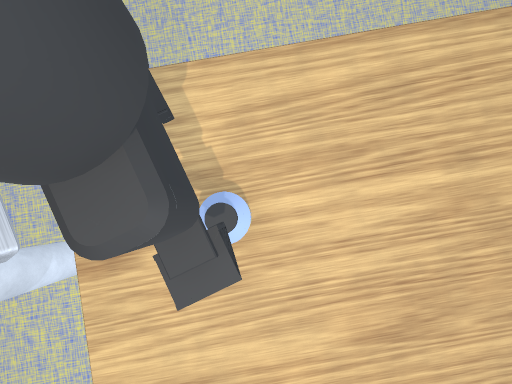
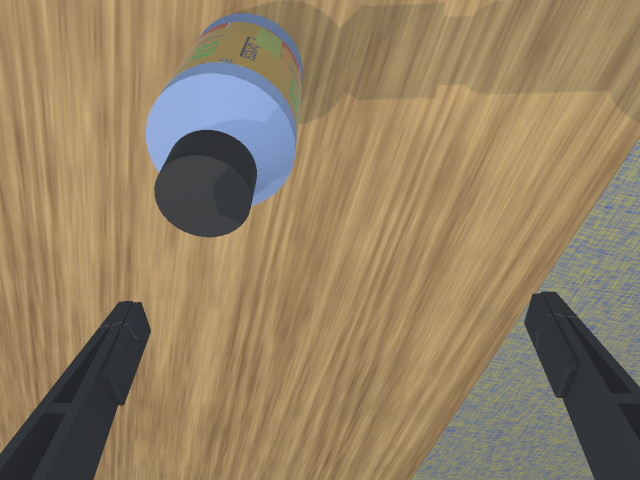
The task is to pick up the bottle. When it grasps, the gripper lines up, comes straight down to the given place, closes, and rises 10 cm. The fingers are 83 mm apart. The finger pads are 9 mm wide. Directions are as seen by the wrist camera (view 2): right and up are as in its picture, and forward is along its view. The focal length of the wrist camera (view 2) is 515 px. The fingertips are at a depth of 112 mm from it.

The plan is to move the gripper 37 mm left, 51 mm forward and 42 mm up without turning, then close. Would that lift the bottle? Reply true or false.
true
